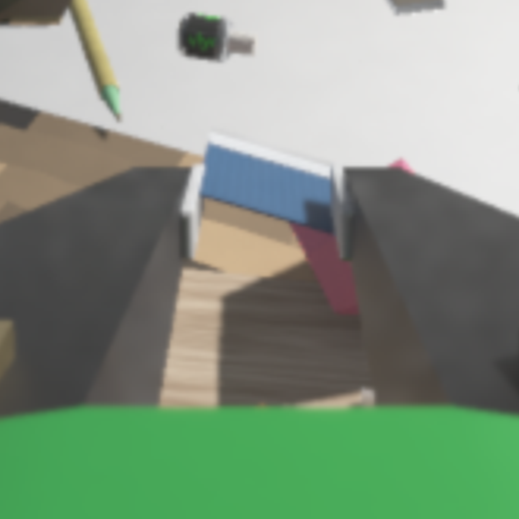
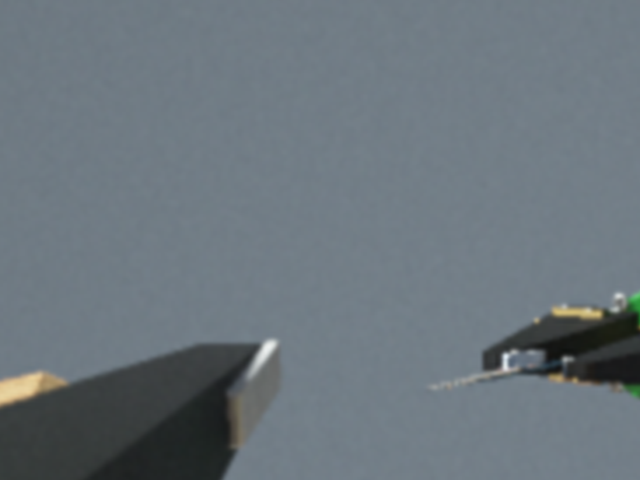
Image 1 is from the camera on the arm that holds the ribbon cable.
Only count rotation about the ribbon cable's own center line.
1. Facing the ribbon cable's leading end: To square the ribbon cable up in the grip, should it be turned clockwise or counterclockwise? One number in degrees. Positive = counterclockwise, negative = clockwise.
-17

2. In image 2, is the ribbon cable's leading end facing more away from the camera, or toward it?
Toward

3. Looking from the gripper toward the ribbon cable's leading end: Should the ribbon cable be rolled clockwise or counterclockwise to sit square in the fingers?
Counterclockwise
